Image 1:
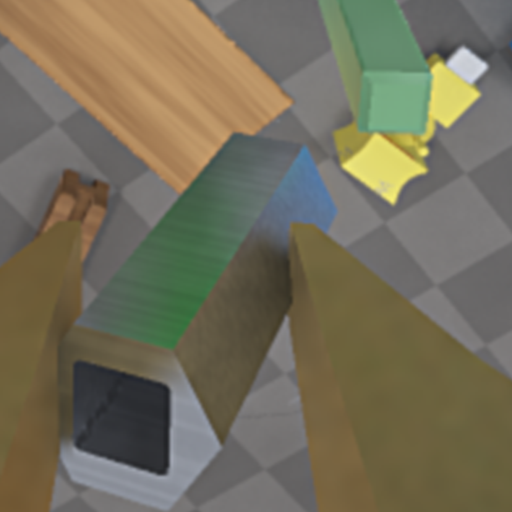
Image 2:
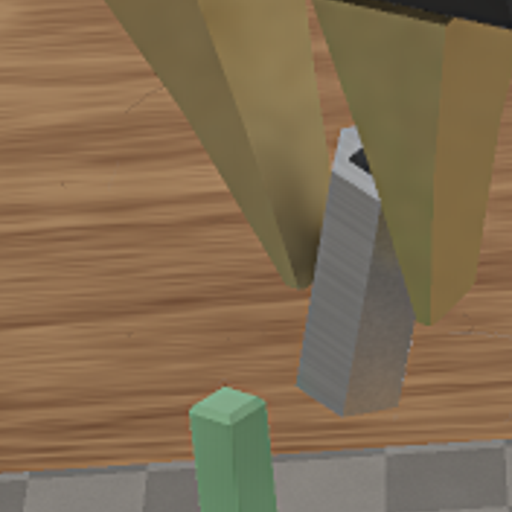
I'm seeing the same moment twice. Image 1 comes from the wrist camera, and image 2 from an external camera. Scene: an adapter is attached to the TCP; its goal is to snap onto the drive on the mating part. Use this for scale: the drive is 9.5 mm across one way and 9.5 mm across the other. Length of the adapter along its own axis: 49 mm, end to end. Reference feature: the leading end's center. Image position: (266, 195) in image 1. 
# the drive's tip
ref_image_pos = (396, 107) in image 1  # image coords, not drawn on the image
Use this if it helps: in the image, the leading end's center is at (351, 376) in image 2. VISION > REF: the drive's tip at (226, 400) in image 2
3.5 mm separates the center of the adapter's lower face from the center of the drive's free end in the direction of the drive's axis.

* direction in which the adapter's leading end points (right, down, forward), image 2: [-0.13, 0.67, 0.73]
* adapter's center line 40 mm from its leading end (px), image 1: (155, 364)
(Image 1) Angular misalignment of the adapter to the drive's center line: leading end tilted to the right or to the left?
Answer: right
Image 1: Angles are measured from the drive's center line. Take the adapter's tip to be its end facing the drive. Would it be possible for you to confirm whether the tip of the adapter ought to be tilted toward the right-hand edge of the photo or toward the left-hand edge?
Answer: It ought to be tilted toward the left-hand edge.
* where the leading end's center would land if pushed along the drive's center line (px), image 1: (264, 181)
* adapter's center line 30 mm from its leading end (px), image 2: (375, 246)
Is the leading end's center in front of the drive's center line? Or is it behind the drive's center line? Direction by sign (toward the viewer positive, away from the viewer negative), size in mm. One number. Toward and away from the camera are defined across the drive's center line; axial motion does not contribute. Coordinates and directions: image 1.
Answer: -6.8
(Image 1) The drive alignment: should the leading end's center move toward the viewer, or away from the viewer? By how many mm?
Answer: toward, 6.8 mm
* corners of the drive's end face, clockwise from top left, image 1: (369, 80), (429, 82), (422, 134), (364, 132)
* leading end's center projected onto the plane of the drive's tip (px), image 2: (353, 395)
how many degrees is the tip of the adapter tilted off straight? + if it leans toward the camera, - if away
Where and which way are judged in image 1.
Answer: -12°
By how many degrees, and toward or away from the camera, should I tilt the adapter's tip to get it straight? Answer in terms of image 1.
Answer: 12 degrees, toward the camera.
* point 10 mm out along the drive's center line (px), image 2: (220, 346)
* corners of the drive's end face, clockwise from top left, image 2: (193, 404), (224, 384), (260, 396), (229, 416)
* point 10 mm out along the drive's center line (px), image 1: (411, 146)
